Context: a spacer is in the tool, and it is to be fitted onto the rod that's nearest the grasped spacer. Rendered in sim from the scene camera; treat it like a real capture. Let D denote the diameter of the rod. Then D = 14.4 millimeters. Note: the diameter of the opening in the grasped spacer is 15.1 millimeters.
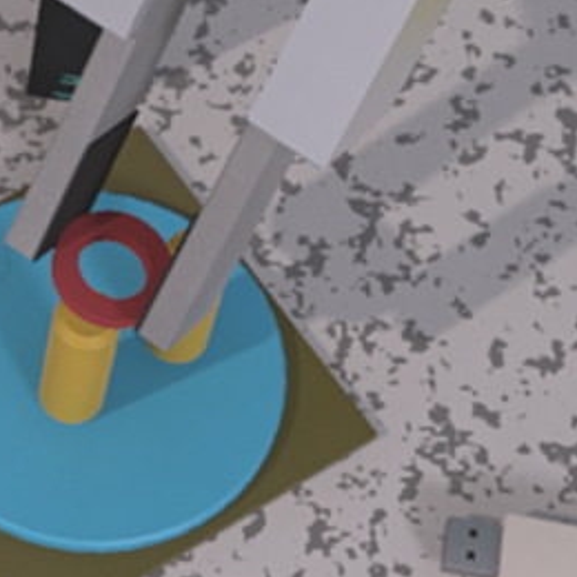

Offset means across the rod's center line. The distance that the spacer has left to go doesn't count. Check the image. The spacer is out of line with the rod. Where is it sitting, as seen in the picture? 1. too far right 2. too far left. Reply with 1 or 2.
1

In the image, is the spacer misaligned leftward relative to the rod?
No

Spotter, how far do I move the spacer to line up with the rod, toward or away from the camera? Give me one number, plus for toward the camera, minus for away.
+5 mm

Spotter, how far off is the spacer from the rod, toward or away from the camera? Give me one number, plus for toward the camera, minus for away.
-5 mm

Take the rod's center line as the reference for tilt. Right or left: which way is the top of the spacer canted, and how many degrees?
Right, 8 degrees
